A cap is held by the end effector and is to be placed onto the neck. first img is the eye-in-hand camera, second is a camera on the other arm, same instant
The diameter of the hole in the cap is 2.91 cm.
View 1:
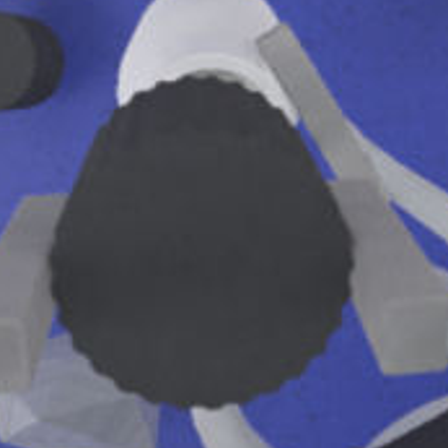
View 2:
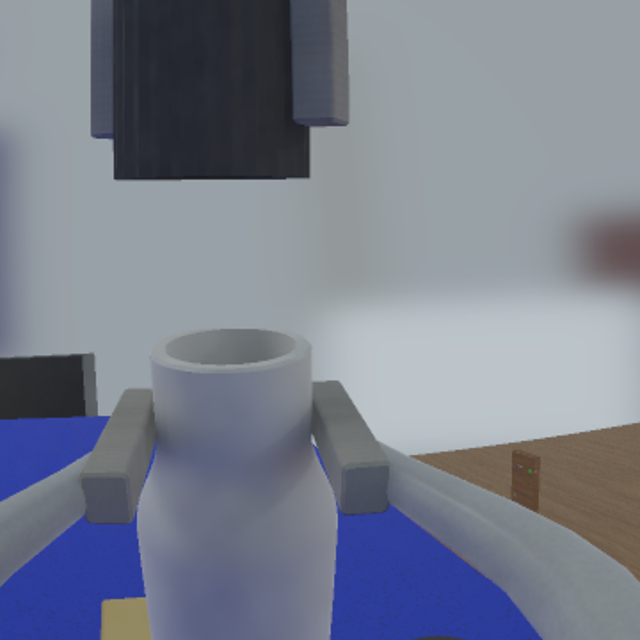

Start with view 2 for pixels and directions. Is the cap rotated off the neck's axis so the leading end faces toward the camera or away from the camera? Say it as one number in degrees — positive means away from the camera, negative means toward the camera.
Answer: -0.9
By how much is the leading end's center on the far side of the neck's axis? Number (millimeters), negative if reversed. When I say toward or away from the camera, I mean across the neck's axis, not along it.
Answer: 1.2
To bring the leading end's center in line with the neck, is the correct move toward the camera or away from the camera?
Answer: Toward
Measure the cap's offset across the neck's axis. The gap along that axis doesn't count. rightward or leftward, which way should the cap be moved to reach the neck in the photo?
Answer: rightward
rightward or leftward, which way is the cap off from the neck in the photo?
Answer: leftward
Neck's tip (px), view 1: (211, 135)
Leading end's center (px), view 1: (197, 190)
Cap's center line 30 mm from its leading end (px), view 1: (201, 272)
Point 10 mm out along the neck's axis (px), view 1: (212, 151)
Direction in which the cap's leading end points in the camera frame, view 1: [0.05, -0.22, 0.97]
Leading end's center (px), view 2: (212, 178)
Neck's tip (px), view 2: (230, 344)
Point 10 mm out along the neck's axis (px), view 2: (228, 288)
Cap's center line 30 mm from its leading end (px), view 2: (210, 7)
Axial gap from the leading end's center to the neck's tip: 28.9 mm
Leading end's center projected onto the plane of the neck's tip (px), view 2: (219, 343)
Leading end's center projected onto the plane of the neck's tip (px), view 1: (199, 135)
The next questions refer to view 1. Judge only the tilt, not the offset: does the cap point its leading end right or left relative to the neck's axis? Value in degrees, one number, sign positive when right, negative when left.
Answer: -1.4
